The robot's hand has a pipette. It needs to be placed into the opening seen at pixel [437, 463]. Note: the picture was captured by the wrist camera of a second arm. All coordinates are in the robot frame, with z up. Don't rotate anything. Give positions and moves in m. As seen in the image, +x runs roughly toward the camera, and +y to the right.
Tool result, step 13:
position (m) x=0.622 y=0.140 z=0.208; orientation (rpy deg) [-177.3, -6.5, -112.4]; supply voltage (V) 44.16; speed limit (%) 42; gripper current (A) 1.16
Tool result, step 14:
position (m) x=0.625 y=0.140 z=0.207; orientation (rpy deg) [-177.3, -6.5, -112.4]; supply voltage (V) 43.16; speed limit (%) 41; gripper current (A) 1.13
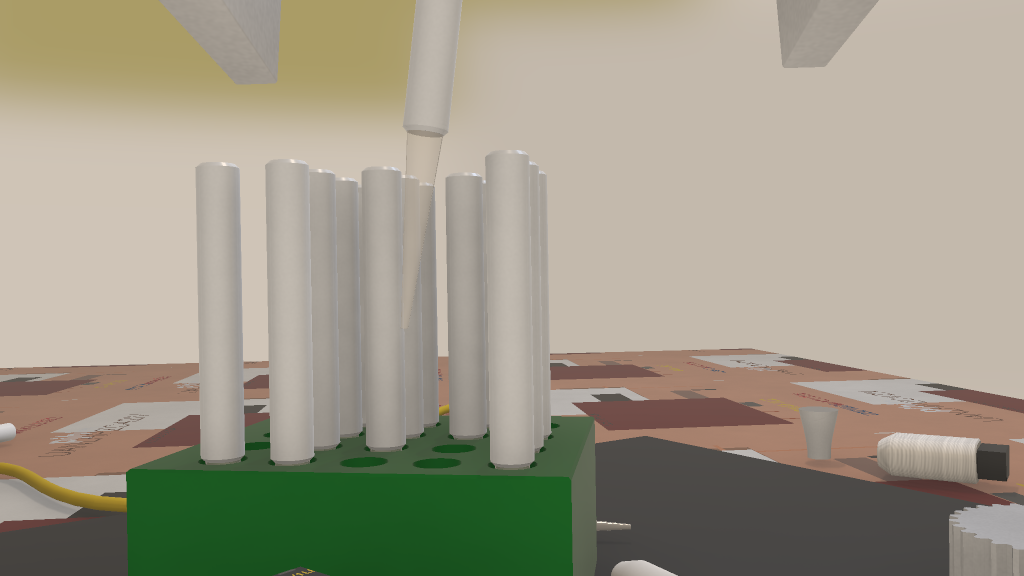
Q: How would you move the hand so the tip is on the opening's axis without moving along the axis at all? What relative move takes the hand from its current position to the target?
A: x=-0.009 y=0.006 z=0.000
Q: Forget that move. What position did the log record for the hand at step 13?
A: x=0.622 y=0.140 z=0.208
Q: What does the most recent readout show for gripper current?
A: 1.13 A
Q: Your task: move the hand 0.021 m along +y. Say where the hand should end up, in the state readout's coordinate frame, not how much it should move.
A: x=0.625 y=0.161 z=0.207
